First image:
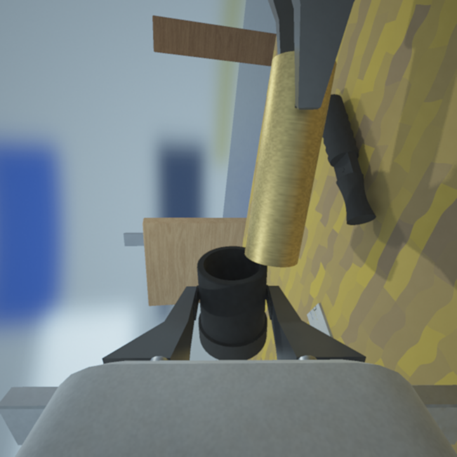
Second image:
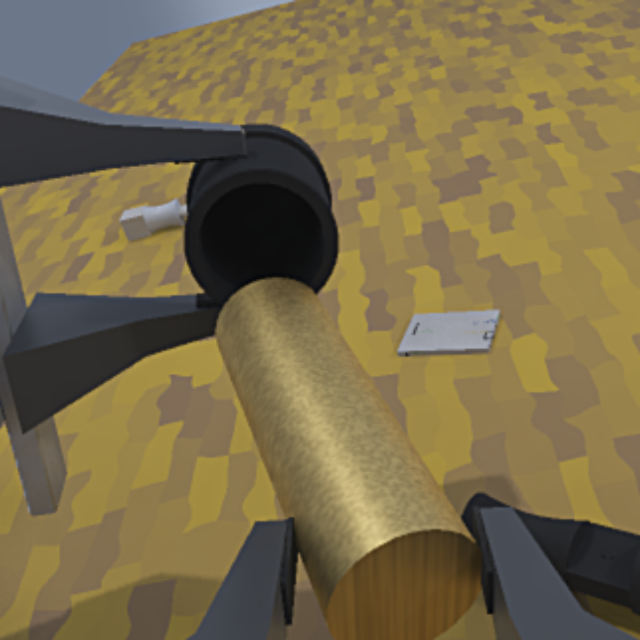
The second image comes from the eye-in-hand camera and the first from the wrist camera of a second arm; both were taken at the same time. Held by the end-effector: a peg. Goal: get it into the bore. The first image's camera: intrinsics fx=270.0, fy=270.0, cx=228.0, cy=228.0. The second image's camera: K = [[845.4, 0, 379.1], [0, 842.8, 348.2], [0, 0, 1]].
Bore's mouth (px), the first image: (232, 262)
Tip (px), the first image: (271, 256)
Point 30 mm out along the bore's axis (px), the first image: (231, 197)
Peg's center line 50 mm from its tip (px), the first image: (291, 135)
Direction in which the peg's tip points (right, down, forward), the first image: [-0.12, 0.96, 0.24]
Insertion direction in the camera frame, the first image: [0.02, 0.90, 0.44]
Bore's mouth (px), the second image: (262, 245)
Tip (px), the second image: (271, 328)
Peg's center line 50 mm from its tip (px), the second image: (349, 480)
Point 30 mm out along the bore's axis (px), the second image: (265, 299)
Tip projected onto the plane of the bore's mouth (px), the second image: (271, 322)
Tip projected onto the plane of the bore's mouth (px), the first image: (270, 262)

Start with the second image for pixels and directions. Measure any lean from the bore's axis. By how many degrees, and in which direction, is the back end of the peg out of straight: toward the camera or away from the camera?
7°, away from the camera

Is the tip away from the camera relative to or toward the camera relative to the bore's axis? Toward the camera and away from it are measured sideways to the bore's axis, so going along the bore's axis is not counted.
Away

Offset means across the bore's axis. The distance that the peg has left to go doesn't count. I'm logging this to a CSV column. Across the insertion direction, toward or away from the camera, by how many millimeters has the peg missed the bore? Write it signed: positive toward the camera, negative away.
-16.7

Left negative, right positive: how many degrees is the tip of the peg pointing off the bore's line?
-12°

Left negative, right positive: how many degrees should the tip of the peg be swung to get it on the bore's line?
12°
